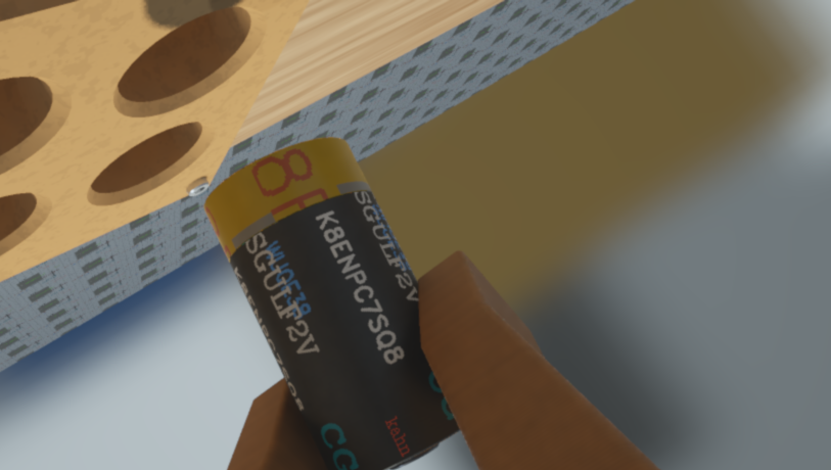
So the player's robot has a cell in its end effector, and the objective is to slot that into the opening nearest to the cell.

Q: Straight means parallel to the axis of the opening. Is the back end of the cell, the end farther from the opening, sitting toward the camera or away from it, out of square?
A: Toward the camera
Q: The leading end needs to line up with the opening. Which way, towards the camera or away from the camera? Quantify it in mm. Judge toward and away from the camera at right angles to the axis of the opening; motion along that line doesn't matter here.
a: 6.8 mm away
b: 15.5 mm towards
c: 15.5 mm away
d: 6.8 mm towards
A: a
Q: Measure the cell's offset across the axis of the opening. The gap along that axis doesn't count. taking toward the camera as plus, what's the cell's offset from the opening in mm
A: +6.8 mm
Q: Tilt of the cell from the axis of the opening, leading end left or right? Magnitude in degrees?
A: right, 8°
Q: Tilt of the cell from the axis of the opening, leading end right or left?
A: right
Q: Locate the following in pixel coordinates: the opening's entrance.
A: (192, 64)
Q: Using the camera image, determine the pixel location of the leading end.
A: (276, 175)
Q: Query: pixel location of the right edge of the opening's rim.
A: (256, 24)
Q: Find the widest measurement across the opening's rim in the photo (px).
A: 152 px
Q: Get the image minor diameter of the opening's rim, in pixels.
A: 62 px
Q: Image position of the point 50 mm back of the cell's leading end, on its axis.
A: (411, 450)
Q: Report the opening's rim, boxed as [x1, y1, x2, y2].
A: [124, 14, 257, 110]
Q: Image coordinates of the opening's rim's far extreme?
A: (209, 87)
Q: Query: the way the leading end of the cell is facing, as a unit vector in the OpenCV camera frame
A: [-0.45, -0.88, 0.13]
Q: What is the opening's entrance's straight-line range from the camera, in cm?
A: 15.1 cm
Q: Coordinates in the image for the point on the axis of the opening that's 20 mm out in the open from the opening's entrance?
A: (255, 156)
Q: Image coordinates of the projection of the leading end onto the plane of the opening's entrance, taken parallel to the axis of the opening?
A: (188, 47)
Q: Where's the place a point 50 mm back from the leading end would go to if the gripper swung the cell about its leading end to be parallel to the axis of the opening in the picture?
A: (448, 425)
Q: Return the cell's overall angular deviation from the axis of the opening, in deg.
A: 9°
